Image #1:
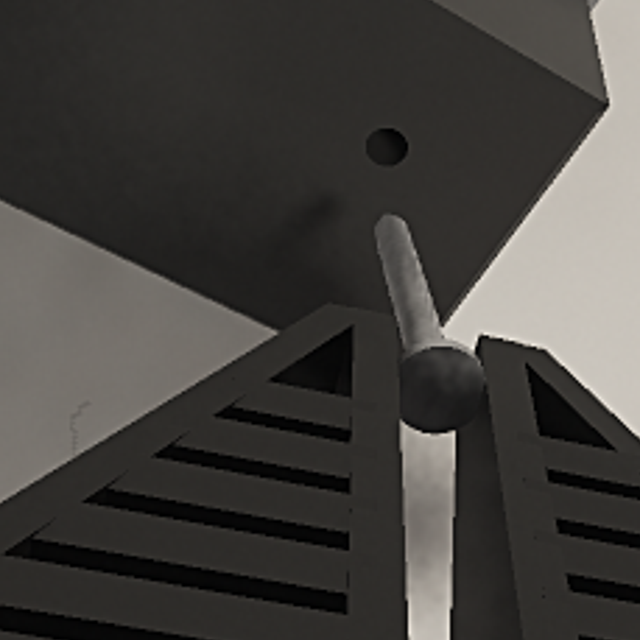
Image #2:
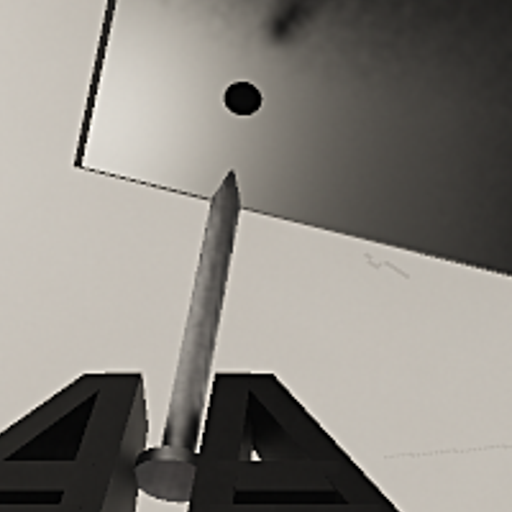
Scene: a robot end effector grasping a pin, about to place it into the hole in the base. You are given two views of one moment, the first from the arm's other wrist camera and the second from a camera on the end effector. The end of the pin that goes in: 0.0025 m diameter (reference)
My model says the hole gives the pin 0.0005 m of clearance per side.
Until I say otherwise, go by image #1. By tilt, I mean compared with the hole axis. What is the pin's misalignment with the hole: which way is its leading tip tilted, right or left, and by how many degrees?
Left, 6 degrees
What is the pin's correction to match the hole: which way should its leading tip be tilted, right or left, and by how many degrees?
Right, 6 degrees
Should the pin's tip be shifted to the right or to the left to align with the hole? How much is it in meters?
0.000 m
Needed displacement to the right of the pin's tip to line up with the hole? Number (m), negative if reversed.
0.000
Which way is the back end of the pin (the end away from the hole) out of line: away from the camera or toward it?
Toward it
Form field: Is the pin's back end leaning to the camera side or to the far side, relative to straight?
The back end leans 13° to the camera side.
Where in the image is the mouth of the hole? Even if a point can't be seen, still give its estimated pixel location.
(386, 147)
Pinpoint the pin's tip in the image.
(386, 215)
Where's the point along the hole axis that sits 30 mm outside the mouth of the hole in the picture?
(376, 375)
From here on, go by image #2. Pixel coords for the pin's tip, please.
(232, 171)
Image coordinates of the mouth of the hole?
(242, 98)
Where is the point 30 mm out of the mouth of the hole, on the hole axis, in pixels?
(210, 293)
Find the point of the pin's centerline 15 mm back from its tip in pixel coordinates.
(205, 310)
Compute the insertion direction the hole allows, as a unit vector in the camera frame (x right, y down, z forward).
[0.00, -0.55, 0.84]
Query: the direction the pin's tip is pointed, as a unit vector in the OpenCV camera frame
[0.07, -0.73, 0.68]
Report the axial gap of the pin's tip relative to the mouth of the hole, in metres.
0.012 m
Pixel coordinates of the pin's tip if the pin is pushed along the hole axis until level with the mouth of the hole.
(242, 106)
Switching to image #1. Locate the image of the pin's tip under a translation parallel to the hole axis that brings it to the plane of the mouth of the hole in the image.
(389, 139)
